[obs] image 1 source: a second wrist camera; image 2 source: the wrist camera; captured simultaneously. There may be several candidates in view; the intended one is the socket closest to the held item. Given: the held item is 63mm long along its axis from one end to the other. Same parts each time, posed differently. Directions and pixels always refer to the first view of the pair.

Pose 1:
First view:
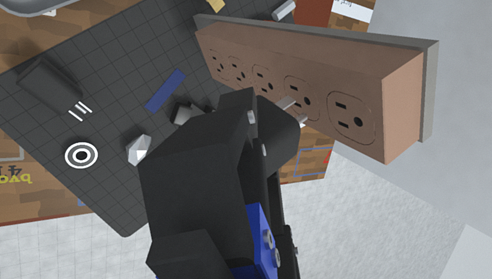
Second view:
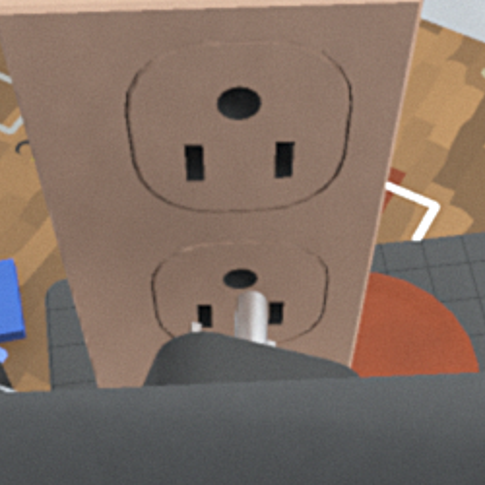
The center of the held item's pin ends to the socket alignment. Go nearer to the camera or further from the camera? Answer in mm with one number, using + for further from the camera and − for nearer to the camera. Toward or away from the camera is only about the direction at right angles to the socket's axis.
9
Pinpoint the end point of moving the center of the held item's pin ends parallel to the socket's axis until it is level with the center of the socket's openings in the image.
x=311, y=101
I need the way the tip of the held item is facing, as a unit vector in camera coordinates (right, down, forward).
[0.73, -0.50, 0.46]

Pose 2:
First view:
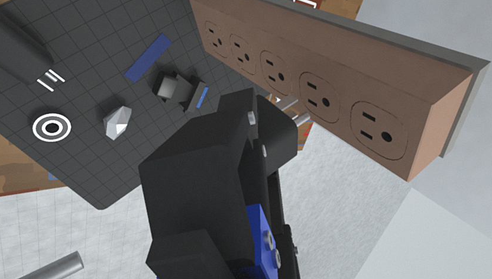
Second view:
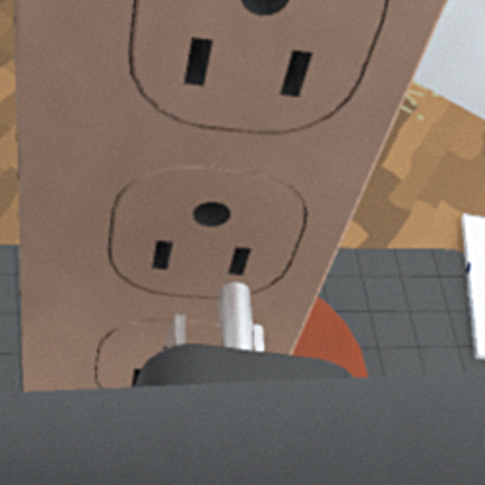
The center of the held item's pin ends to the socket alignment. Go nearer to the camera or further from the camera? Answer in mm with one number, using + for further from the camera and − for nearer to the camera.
-4
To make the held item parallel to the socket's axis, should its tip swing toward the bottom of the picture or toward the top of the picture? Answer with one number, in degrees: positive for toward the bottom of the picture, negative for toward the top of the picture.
0
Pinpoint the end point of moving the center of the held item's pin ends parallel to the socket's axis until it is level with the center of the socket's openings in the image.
x=315, y=99
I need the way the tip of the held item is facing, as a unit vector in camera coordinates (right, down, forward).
[0.79, -0.51, 0.33]

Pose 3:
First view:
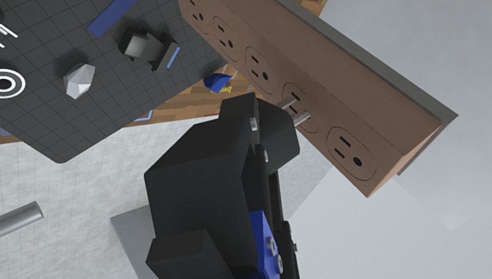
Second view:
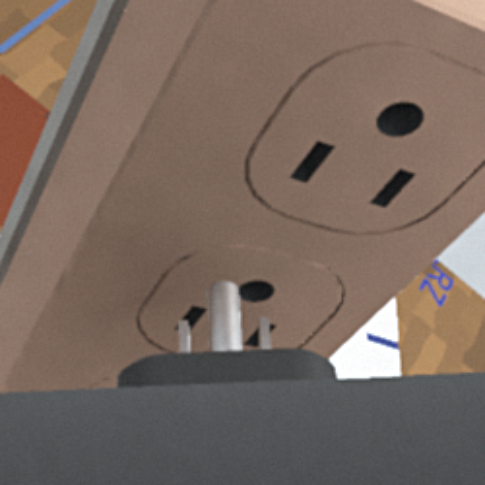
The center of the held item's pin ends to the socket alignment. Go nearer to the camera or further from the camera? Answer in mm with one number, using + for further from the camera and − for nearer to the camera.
6
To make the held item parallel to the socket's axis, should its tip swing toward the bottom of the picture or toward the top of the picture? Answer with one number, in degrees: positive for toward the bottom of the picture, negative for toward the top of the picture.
0
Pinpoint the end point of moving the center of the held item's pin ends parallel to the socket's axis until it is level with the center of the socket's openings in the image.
x=305, y=107
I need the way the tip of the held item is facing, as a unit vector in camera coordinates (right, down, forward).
[0.80, -0.51, 0.32]

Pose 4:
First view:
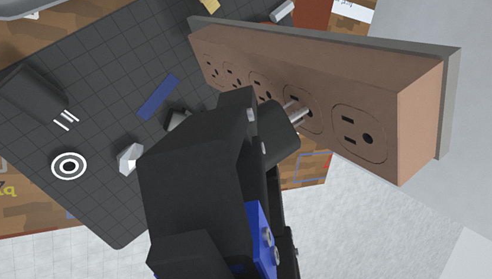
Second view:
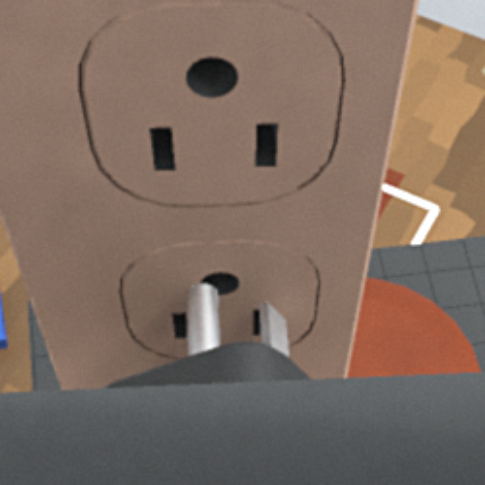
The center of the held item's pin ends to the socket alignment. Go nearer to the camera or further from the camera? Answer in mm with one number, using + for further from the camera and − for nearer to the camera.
0
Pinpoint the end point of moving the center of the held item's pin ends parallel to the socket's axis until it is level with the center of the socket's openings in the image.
x=302, y=109
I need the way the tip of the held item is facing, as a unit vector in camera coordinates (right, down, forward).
[0.81, -0.51, 0.30]

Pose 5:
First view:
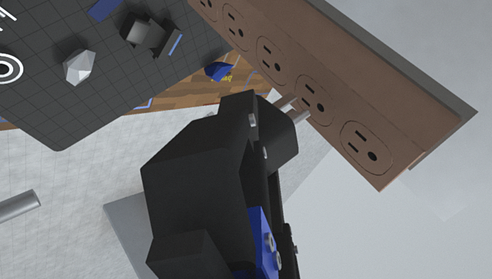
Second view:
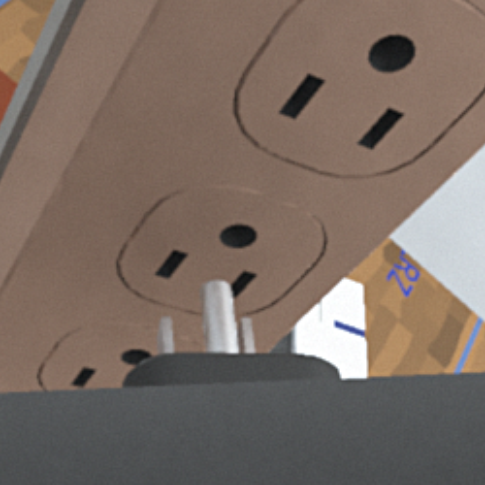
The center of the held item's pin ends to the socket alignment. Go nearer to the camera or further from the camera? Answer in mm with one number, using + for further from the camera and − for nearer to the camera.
2
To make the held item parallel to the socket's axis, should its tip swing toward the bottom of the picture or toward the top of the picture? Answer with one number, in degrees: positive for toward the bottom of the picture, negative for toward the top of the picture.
2
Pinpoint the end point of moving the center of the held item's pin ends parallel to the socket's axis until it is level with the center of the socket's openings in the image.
x=314, y=98
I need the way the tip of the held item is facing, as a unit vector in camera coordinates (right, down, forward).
[0.79, -0.54, 0.27]
